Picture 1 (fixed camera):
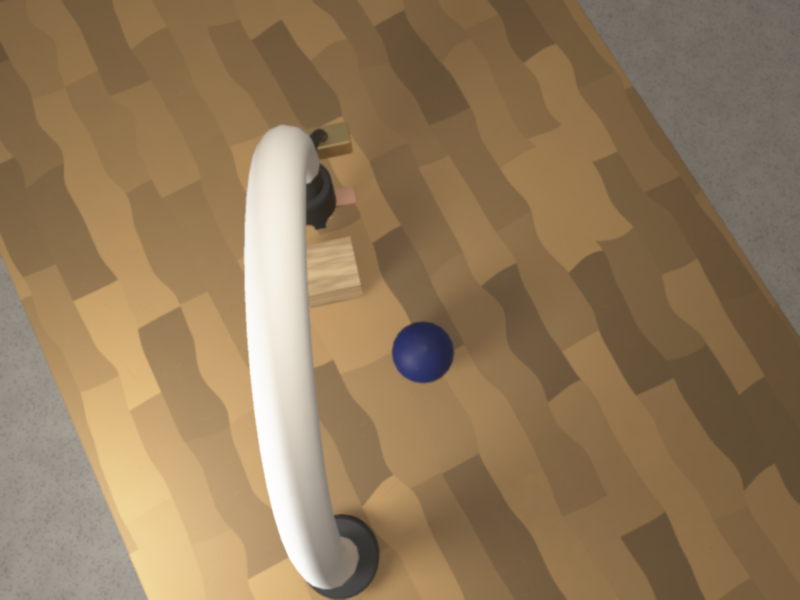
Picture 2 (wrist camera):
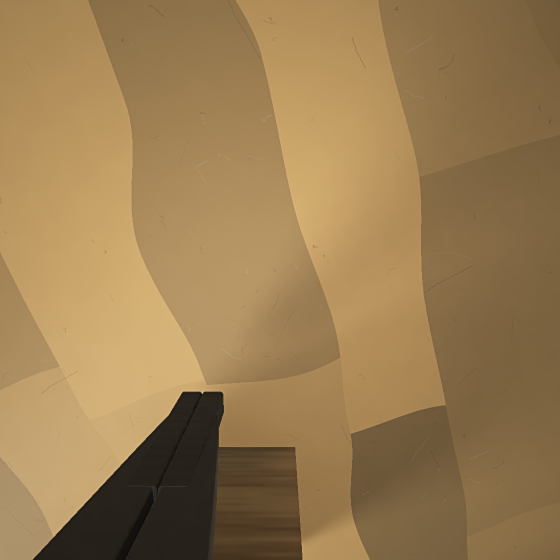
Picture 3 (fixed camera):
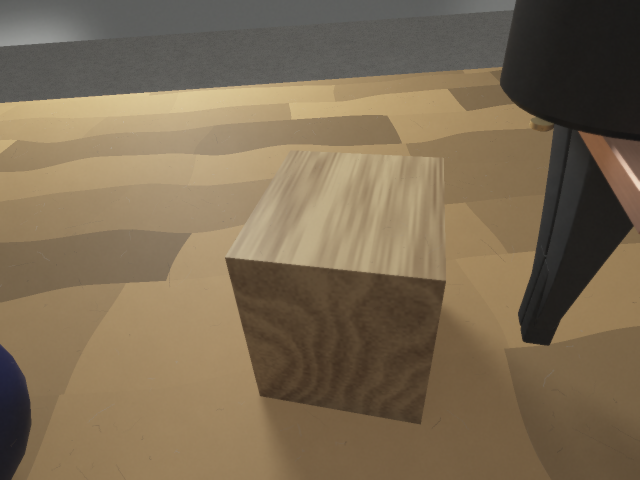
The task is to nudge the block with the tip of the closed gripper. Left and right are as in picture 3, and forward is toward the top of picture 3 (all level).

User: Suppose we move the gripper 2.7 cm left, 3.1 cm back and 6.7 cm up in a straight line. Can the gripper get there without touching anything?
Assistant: Yes.
